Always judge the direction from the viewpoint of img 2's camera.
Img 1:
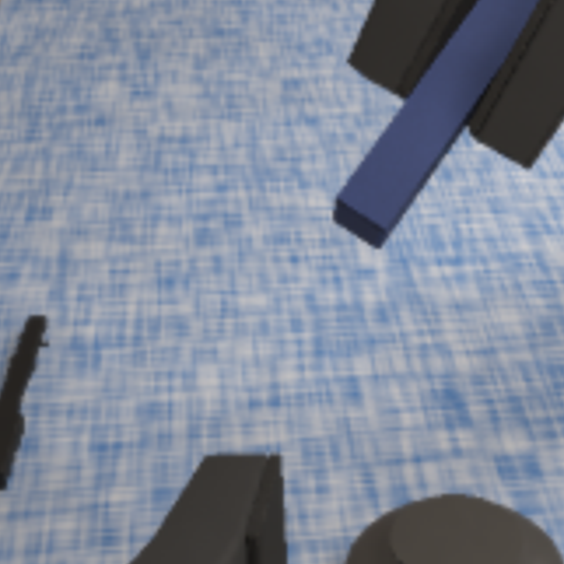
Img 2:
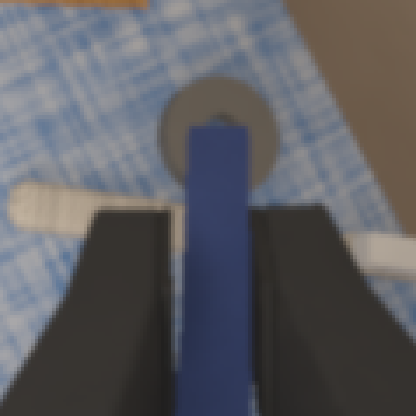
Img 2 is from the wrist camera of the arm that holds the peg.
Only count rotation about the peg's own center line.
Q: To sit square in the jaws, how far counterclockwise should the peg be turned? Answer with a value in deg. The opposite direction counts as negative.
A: 0
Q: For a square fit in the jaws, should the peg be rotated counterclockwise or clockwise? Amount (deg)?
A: 0°
